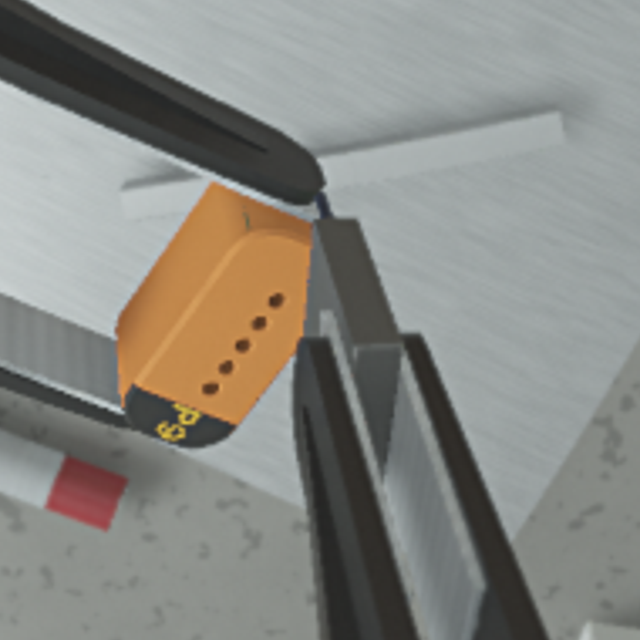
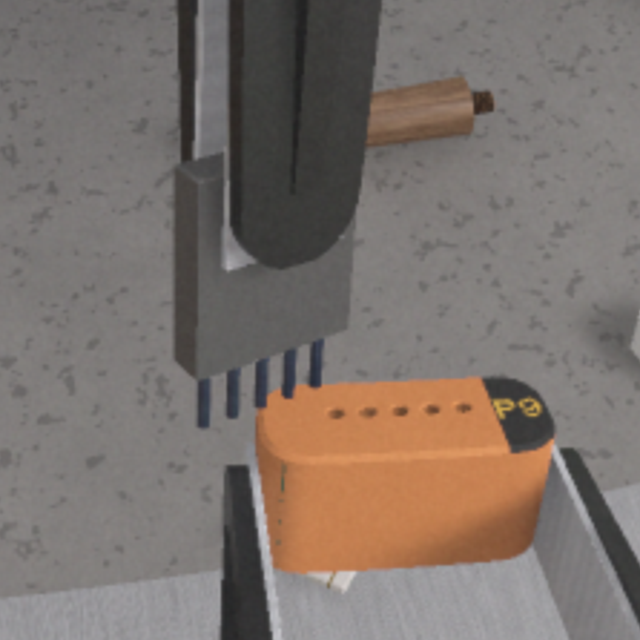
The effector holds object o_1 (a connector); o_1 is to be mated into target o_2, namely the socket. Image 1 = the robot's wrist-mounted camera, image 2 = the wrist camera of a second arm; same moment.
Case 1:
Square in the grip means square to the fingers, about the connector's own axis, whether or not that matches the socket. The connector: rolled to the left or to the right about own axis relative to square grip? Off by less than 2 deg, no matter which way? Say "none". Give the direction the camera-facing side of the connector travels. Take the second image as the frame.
none

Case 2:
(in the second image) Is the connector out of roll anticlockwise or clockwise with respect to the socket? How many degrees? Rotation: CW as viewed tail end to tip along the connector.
28 deg anticlockwise

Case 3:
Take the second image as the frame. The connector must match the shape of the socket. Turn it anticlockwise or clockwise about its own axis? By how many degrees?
28 deg clockwise

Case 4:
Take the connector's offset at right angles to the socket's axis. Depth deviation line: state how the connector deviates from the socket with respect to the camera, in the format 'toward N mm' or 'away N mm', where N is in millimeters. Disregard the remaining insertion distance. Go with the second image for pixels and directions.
toward 3 mm
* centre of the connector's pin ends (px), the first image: (315, 253)
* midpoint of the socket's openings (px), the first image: (244, 346)
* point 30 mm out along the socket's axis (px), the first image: (281, 528)
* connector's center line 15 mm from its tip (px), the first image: (340, 333)
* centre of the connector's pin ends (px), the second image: (260, 405)
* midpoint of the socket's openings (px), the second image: (399, 409)
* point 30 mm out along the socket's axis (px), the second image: (425, 158)
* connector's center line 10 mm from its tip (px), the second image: (263, 326)
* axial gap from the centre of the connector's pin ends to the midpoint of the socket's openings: 2 mm
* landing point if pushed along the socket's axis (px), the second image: (259, 417)
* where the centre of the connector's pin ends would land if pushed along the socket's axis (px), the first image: (313, 244)

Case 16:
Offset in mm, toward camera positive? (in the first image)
11 mm

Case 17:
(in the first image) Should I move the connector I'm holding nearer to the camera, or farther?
I should move it farther.
